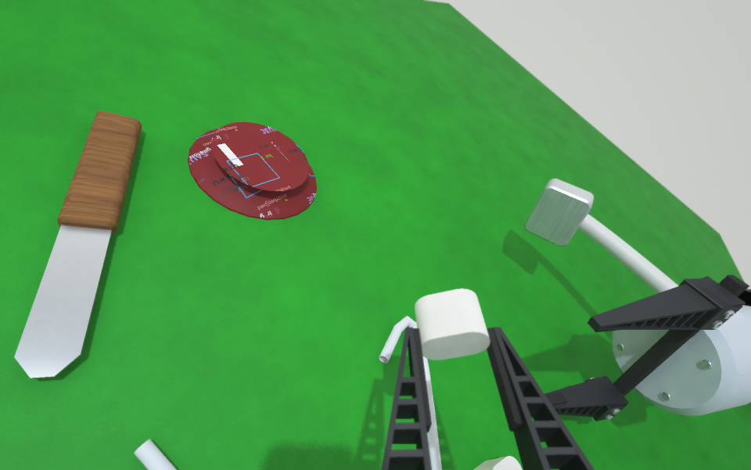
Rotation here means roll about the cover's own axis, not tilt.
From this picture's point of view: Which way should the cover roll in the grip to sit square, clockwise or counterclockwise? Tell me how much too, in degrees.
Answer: clockwise, 19 deg
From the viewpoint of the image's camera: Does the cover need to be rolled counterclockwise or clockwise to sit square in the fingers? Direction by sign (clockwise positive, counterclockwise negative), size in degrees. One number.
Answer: +19
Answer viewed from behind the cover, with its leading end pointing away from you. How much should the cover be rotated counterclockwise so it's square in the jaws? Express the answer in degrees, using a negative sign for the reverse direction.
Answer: -19
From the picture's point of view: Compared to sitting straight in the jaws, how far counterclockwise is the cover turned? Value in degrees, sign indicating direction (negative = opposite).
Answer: +19
